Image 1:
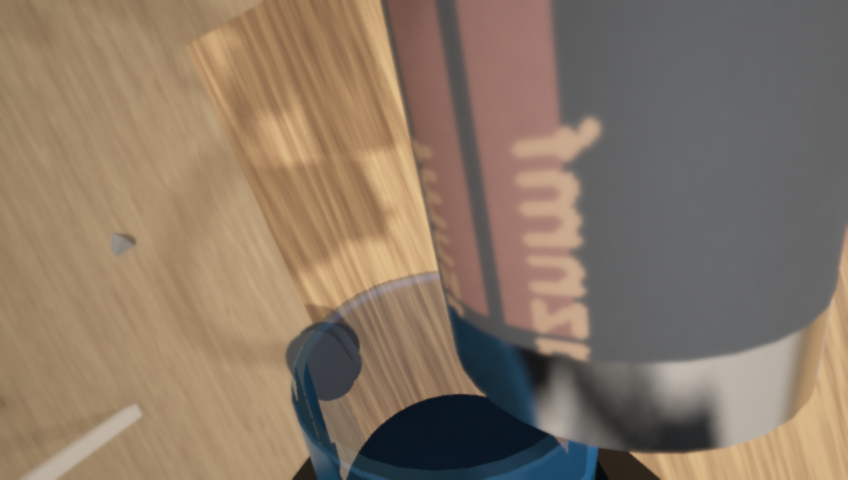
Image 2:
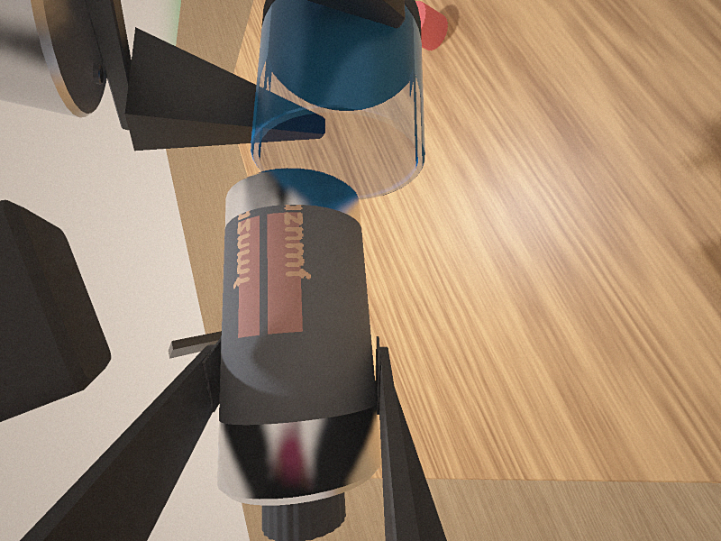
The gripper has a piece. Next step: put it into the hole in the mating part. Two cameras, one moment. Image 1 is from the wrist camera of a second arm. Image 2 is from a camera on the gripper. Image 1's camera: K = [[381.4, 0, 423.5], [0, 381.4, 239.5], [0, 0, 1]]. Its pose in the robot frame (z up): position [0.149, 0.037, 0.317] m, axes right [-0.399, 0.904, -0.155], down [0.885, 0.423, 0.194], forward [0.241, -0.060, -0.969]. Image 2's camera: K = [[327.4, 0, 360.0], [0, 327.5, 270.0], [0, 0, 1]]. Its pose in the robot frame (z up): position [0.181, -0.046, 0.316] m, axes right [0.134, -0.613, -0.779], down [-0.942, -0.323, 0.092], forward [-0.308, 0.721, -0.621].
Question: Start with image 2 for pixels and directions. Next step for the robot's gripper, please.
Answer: Tilt the piece's back end 5° left and 4° away from the camera, pivoting on its leading end. Move the piece 14 mm right and 22 mm towards the camera. Then slide it straight in.
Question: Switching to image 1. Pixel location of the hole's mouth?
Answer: (442, 339)
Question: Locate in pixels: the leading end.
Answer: (603, 330)
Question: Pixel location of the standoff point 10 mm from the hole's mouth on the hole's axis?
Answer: (436, 292)
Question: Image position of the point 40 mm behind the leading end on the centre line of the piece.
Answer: (590, 59)
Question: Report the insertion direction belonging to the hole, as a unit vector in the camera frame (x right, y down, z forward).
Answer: [0.11, 0.91, 0.40]
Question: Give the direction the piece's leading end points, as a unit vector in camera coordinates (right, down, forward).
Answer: [0.20, 0.92, 0.35]
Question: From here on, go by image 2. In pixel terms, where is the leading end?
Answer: (295, 201)
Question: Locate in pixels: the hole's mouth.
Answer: (339, 165)
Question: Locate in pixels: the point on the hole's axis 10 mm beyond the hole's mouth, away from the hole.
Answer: (338, 195)
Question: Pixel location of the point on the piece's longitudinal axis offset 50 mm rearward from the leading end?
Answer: (299, 338)
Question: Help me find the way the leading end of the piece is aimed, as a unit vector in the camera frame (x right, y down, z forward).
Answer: [-0.08, -0.96, 0.27]
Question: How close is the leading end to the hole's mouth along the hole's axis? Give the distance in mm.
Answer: 3 mm
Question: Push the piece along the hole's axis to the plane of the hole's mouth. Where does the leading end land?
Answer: (295, 192)
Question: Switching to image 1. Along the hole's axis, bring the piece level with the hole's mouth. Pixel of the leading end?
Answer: (602, 347)
